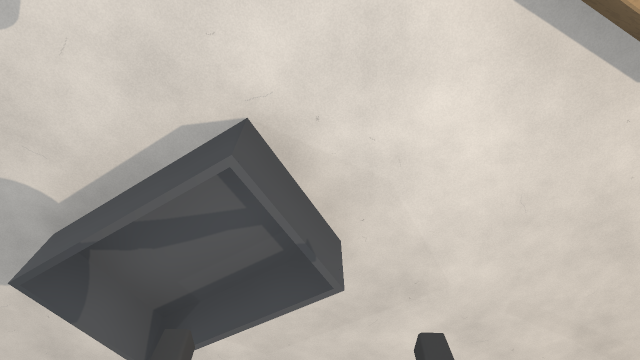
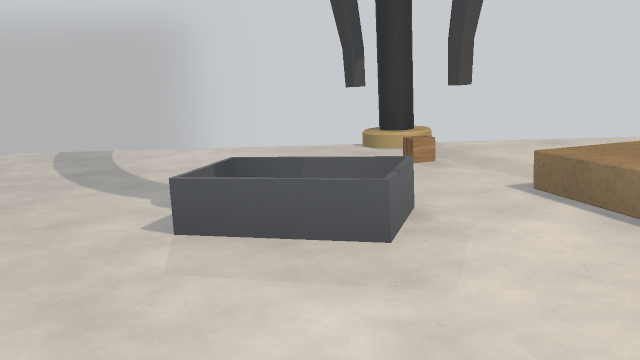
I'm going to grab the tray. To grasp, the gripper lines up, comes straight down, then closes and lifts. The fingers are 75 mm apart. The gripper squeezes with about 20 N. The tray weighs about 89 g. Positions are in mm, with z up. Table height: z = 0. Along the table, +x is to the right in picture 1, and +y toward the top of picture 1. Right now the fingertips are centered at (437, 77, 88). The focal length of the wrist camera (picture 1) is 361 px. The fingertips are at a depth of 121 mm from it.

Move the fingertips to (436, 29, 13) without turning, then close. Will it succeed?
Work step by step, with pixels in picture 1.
Open fingertips: (245, 271) and (374, 273)
Their height above the table: 13 mm
Way in: clear.
The fingers overlap it by 24 mm from their tips.
Width at the pads: 23 mm
Once gripped, the pads press on it head-on.
Weight: about 89 g
Center of mass: (191, 252), 61 mm horizontally from the middle of where it's gripped
The pads can hold that.
Answer: Yes

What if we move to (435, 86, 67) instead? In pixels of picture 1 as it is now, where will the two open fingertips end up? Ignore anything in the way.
(199, 273) and (401, 277)

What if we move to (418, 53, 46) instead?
(189, 288) and (349, 290)
